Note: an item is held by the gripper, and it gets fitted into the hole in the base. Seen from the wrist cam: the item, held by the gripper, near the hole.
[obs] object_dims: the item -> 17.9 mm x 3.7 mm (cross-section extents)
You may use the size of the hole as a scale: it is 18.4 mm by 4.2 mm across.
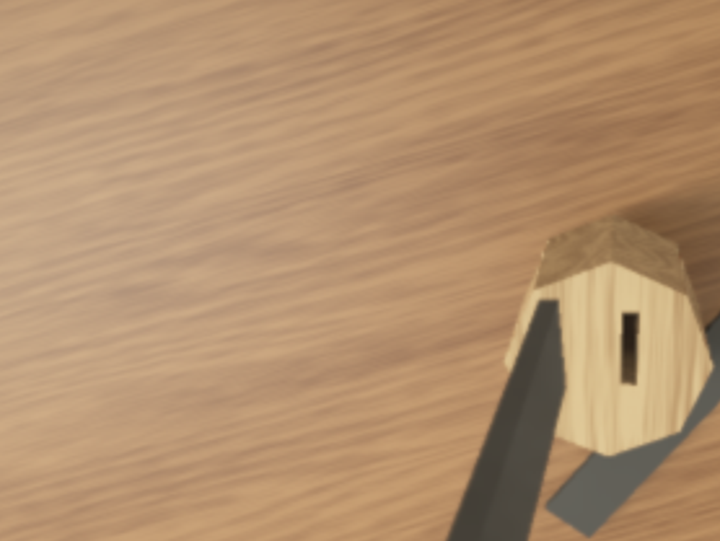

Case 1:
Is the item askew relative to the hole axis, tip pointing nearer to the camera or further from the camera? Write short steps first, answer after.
If it were straight, the item would be seen about 22° from end-on
It's seen about 25° from end-on
Its tail end leans 25 - 22 = 3° further from the camera, so its tip points nearer to the camera
So: nearer
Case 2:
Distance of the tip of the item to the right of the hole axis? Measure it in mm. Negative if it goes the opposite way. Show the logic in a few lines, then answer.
Tip at (553, 344), hole at (629, 349)
Gap along the axis ≈ 35.7 mm
Pushed straight in, it lands at (563, 286)
Its miss has a component of 69.8 px to the left
Scale that way ≈ 4.37 px/mm
Offset = 69.8 / 4.37 = 16.0 mm
So: -16.0
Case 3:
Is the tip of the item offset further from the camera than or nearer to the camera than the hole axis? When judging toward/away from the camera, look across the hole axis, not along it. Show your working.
Tip at (553, 344), hole at (629, 349)
Gap along the axis ≈ 35.7 mm
Pushed straight in, it lands at (563, 286)
Its miss has a component of 56.7 px nearer to the camera
Scale that way ≈ 4.14 px/mm
Offset = 56.7 / 4.14 = 13.7 mm
So: nearer
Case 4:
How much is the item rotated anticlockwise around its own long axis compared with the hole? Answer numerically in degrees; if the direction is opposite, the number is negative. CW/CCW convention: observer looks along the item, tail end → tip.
4
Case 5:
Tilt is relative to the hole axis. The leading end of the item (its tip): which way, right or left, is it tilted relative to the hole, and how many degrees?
Right, 3°
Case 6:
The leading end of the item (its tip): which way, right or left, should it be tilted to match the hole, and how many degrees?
Left, 3°
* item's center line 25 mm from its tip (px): (534, 405)
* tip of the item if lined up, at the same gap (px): (631, 415)
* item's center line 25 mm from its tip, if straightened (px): (542, 399)
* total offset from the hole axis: 21.0 mm
